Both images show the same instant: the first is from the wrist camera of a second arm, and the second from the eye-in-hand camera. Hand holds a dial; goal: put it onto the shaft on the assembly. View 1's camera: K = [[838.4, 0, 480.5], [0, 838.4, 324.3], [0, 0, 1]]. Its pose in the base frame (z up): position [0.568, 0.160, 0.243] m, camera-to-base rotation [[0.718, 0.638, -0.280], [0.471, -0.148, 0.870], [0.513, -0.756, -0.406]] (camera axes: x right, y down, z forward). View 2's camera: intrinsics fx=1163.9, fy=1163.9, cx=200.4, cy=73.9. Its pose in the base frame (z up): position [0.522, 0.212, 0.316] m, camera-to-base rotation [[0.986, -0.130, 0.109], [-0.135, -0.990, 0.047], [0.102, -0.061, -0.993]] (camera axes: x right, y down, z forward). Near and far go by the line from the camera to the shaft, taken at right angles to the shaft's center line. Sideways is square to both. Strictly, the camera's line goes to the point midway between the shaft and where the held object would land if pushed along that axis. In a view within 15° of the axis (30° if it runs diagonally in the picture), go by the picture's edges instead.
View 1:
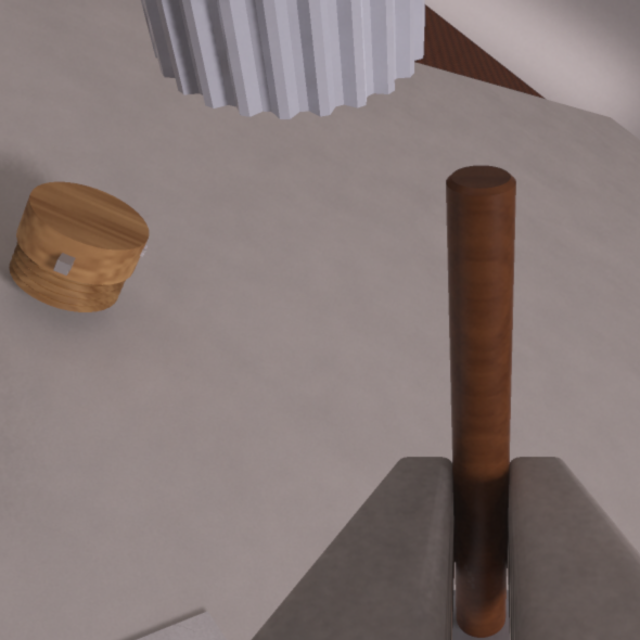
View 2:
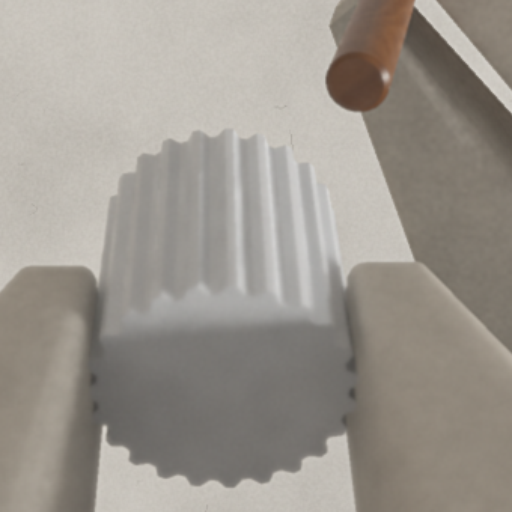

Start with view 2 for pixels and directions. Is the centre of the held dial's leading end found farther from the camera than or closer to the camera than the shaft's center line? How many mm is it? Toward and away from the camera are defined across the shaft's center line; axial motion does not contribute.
farther, 11.2 mm
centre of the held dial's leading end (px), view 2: (220, 224)

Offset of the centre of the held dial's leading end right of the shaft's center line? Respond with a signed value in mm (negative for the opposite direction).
-5.1

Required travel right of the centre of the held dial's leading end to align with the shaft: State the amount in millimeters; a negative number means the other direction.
+5.1
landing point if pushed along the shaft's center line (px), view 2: (247, 172)

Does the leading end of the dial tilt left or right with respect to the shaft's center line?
left

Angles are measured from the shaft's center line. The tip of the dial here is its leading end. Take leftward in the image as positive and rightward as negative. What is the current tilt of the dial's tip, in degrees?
16.3°
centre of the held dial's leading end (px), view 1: (292, 41)
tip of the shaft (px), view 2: (356, 84)

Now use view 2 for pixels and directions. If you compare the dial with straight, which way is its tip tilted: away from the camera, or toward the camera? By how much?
Toward the camera, 4.0 degrees

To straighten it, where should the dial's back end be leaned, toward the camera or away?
It should be leaned toward the camera.
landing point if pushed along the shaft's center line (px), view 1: (308, 177)
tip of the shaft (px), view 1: (480, 176)
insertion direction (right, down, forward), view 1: [0.00, 0.84, 0.54]
